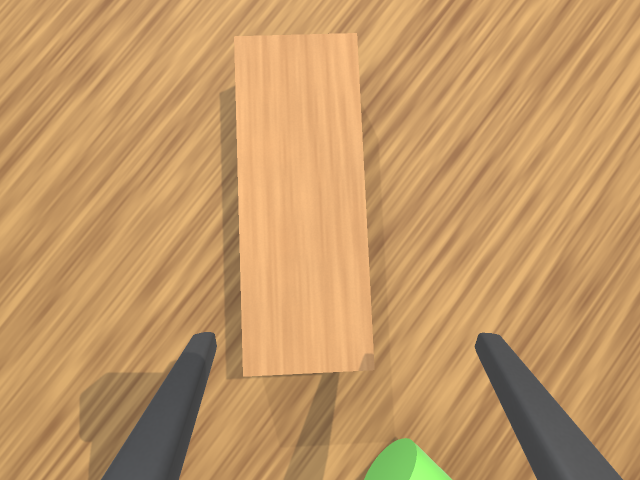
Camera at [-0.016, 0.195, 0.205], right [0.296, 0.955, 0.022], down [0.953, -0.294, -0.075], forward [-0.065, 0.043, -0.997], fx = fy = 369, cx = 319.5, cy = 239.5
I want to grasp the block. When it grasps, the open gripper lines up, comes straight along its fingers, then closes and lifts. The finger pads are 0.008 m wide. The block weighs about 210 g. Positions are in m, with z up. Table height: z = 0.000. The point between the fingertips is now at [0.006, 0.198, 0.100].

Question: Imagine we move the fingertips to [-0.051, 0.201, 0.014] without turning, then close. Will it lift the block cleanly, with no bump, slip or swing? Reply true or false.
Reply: true

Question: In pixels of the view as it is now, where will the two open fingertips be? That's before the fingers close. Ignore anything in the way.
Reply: [233, 199] and [373, 200]

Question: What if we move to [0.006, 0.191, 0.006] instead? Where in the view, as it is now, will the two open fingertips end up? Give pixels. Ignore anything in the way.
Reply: [247, 309] and [385, 310]

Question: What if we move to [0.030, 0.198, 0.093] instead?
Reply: [243, 412] and [491, 411]

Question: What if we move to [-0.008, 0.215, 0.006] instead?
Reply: [285, 270] and [420, 270]

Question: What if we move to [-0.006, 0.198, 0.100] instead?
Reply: [203, 297] and [462, 298]

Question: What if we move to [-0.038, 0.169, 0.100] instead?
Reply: [72, 217] and [330, 219]

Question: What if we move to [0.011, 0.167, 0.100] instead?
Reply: [110, 390] and [376, 389]

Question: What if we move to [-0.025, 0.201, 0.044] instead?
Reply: [234, 241] and [402, 242]
